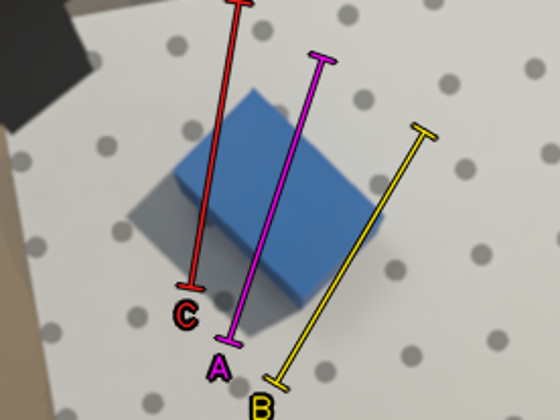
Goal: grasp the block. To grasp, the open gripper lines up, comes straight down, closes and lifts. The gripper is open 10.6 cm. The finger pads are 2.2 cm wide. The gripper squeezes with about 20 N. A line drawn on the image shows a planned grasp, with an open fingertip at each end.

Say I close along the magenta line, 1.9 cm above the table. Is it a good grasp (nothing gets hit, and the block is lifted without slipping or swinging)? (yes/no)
yes
